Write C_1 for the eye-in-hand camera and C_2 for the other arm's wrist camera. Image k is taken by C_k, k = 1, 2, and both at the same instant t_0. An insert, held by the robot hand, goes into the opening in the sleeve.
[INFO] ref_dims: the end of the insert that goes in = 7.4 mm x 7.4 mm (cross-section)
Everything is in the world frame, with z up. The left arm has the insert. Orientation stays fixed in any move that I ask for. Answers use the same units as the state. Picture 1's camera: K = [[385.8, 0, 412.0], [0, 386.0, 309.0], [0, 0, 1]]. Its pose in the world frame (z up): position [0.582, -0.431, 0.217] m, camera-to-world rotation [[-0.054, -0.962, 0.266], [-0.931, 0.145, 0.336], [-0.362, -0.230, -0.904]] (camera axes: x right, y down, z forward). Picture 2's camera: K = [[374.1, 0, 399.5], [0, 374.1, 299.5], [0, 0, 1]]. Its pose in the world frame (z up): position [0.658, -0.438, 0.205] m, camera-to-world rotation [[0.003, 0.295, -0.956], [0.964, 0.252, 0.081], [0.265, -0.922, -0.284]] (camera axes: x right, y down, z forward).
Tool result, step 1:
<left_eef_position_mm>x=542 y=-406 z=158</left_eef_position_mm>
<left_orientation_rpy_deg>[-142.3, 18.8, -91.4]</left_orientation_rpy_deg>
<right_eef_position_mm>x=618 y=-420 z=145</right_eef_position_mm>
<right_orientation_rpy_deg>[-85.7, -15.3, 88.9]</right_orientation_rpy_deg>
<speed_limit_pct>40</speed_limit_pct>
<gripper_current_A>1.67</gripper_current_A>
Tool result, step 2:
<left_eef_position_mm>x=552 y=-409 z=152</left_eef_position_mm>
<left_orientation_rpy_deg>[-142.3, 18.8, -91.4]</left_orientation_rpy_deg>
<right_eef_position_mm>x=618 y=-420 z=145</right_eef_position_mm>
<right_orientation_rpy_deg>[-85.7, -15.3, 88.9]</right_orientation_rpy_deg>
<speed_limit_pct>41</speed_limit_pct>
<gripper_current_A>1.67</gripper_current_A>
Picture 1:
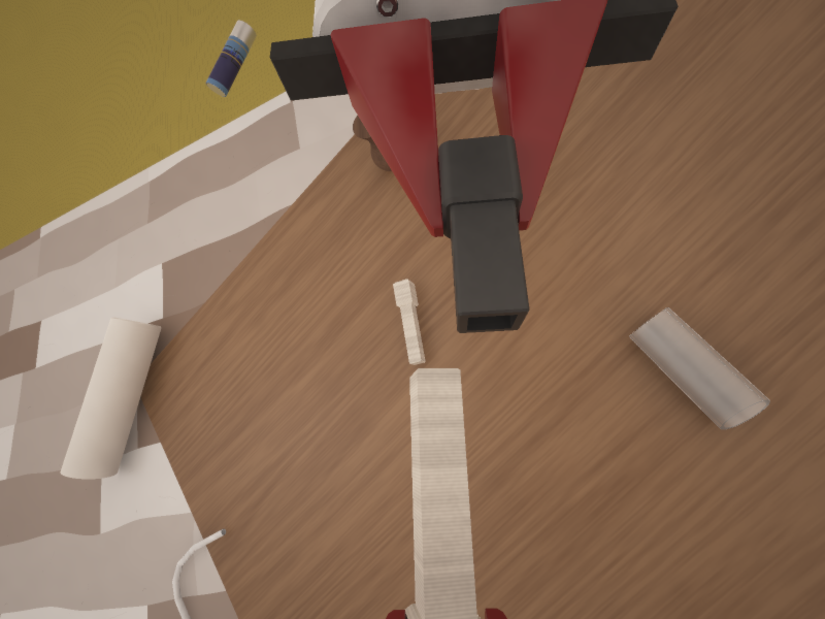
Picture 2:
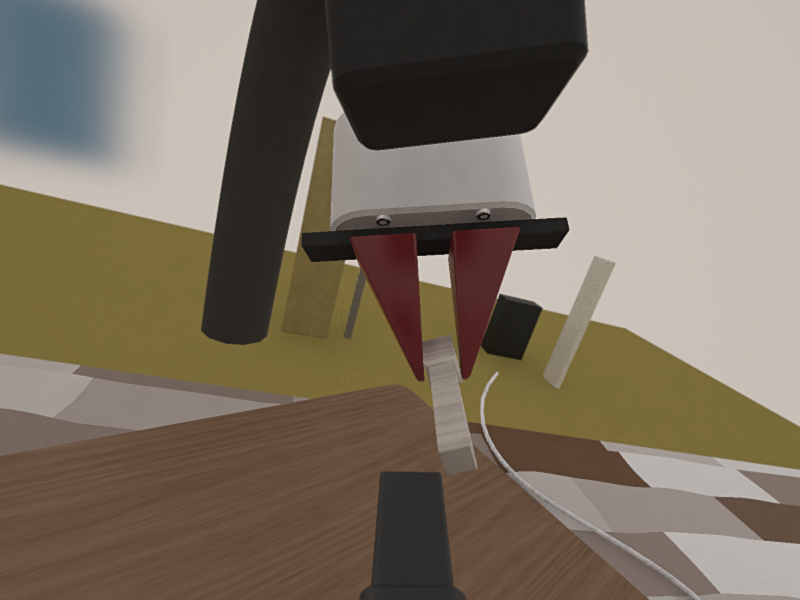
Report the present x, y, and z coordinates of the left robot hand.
x=552 y=-409 z=152

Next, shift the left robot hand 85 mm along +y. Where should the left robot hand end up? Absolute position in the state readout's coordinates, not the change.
x=552 y=-324 z=152

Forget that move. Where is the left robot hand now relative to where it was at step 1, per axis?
x=10 y=-3 z=-6

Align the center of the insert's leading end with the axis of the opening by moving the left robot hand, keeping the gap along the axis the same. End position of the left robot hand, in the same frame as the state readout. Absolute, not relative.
x=552 y=-419 z=149
